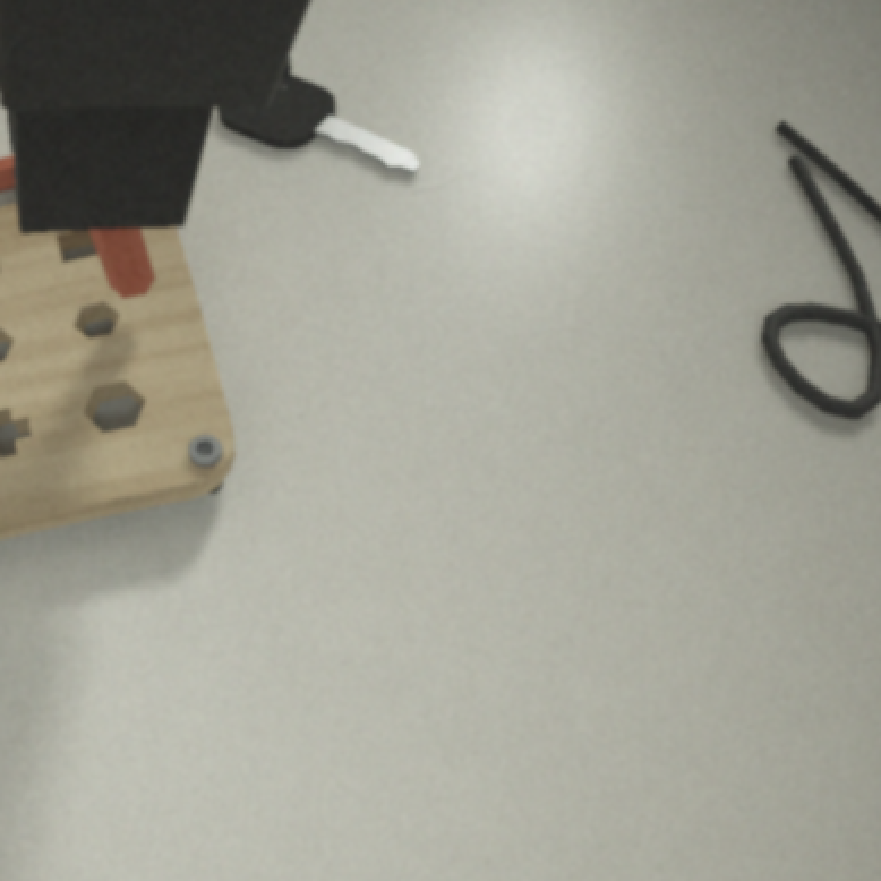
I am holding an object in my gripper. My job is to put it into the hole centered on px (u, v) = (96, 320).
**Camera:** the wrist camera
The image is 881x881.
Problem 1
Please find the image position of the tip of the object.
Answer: [132, 283]

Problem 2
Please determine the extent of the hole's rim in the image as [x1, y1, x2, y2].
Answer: [74, 303, 118, 337]

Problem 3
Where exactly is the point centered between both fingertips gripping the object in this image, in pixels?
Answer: [92, 166]

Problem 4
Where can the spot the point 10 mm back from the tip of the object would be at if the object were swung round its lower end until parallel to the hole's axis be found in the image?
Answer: [123, 249]

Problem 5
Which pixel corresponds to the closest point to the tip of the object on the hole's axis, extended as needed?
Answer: [88, 297]

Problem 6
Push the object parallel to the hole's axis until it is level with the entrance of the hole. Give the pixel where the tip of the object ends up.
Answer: [139, 306]

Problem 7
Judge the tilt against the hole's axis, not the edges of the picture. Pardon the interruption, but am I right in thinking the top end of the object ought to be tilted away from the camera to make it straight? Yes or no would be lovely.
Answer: No

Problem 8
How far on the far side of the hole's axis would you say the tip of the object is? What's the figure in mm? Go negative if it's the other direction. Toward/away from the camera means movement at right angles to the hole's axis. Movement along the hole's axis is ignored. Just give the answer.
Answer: 1

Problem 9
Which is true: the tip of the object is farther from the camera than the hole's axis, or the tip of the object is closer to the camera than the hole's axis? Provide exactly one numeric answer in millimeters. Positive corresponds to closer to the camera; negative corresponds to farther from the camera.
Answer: -1
